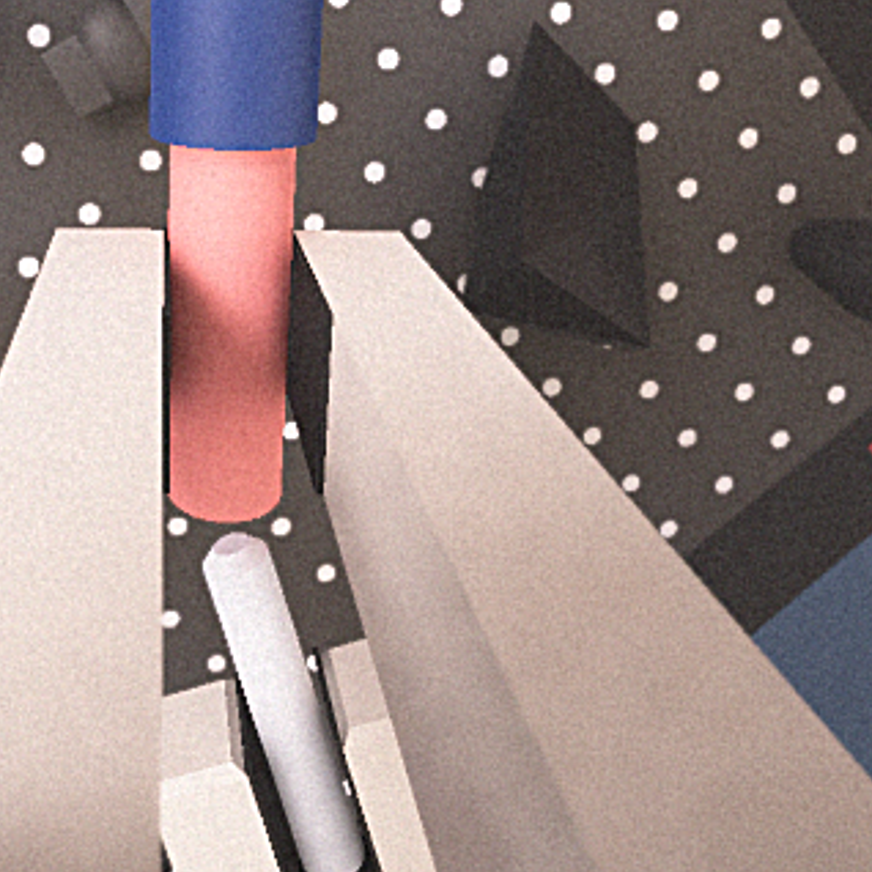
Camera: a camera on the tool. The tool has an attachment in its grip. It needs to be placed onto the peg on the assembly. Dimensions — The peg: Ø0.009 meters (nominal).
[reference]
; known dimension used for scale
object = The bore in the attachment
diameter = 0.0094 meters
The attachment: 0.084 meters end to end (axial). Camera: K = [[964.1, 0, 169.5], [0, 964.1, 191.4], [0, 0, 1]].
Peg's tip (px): [230, 544]
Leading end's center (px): [224, 491]
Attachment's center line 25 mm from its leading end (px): [228, 304]
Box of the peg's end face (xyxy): [212, 533, 249, 555]
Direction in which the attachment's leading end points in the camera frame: [-0.01, 0.97, 0.24]
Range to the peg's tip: 13.5 cm
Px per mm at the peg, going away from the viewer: 3.9
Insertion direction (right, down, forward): [0.30, 0.94, 0.16]
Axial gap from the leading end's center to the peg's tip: 9.4 mm
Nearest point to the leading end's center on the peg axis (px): [210, 480]
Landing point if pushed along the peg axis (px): [245, 557]

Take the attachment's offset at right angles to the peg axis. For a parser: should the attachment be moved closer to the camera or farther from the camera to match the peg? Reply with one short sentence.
It should be moved farther from the camera.

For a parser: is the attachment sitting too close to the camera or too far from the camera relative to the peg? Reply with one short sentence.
It is too close to the camera.

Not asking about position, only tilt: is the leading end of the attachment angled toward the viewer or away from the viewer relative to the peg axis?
Away

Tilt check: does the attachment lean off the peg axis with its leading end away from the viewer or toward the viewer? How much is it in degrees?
6 degrees away

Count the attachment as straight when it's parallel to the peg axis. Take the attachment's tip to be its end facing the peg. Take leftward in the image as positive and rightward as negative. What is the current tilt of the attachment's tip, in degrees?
18°

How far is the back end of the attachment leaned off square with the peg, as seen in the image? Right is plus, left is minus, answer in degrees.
18°
